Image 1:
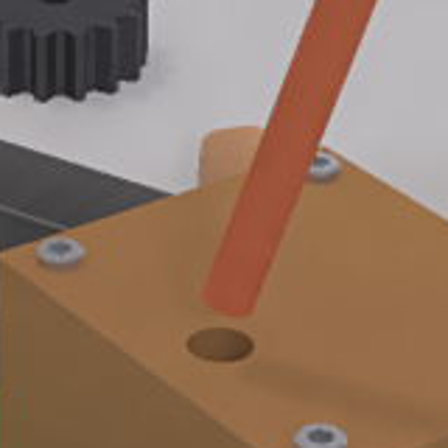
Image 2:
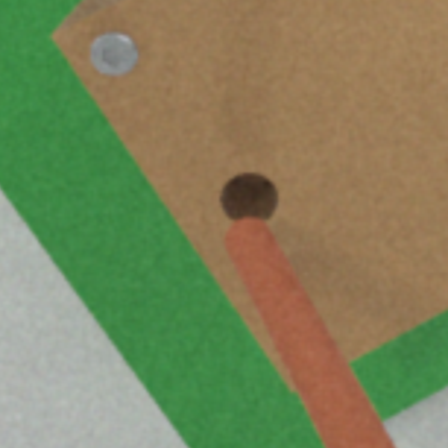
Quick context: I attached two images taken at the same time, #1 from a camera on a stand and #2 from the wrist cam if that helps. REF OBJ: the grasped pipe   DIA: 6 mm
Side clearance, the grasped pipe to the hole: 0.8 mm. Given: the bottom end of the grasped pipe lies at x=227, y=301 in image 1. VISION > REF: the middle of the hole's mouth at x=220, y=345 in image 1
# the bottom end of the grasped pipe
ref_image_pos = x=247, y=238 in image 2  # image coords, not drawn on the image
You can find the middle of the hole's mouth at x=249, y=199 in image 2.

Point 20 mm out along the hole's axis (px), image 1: x=226, y=186
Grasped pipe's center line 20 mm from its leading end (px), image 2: x=285, y=308
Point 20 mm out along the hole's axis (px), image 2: x=239, y=254
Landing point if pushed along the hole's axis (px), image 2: x=251, y=218
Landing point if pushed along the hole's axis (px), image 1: x=225, y=358
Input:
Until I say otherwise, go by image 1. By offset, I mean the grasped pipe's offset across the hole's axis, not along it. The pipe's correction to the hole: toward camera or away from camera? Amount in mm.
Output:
Away from camera, 2.8 mm.
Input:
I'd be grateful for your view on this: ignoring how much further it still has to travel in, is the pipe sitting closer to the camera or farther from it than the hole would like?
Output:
closer
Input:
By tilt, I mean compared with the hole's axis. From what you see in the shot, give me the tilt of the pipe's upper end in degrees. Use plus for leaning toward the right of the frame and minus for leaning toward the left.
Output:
16°
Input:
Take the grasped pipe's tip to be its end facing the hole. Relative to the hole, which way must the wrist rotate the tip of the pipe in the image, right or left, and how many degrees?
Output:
Right, 16 degrees
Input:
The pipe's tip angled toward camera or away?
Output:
away
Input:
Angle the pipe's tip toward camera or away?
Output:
toward
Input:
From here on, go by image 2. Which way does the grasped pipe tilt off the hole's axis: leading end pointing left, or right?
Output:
Left
